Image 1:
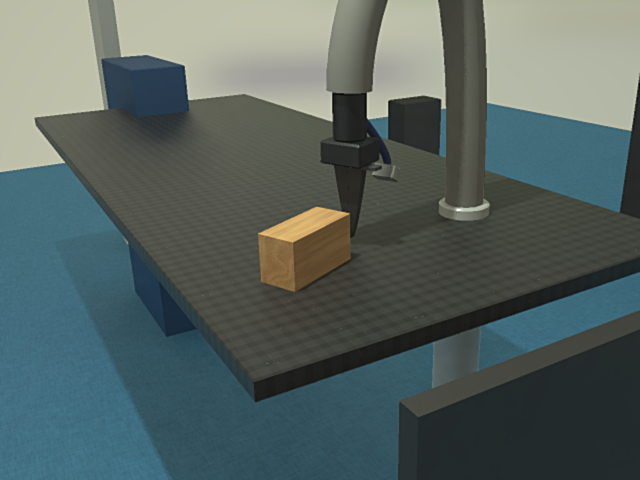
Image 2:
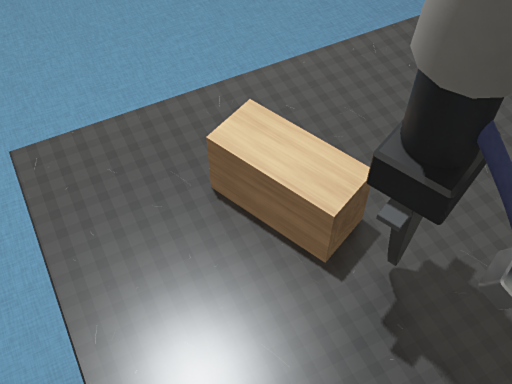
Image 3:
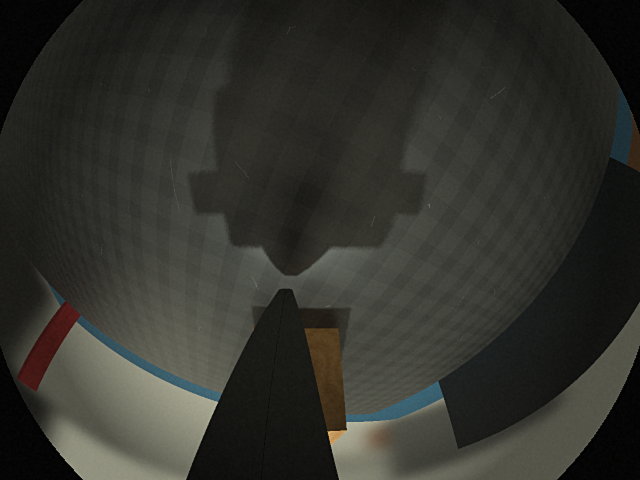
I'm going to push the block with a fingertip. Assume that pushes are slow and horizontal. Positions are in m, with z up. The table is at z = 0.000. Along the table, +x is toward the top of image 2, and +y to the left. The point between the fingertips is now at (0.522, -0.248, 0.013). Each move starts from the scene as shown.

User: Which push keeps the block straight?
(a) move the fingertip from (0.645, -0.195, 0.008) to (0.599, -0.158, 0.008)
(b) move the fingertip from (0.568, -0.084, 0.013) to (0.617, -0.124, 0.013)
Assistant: (a)

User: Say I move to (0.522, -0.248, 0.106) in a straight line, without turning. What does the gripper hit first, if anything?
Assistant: Nothing

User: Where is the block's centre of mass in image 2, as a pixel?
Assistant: (286, 179)

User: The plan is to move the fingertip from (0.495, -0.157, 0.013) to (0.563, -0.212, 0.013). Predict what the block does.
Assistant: It slides, and turns counterclockwise by about 35° (seen from above).

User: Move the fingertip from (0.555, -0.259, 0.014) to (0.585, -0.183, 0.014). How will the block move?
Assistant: It slides along with almost no turn.

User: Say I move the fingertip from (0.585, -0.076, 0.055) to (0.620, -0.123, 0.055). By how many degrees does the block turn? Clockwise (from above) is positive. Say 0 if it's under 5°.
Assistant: 23

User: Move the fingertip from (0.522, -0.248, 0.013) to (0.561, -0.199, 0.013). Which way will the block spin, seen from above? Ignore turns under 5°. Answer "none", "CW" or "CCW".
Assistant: none

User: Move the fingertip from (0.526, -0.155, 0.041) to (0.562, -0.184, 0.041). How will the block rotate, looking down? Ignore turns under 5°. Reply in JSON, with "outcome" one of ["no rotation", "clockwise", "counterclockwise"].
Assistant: {"outcome": "counterclockwise"}

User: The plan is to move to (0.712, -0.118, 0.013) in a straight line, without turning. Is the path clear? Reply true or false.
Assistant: false

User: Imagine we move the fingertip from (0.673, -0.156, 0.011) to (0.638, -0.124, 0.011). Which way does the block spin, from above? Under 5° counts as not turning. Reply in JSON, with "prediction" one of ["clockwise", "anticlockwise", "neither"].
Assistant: {"prediction": "anticlockwise"}

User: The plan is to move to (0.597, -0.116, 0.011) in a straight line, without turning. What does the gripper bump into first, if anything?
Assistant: The block
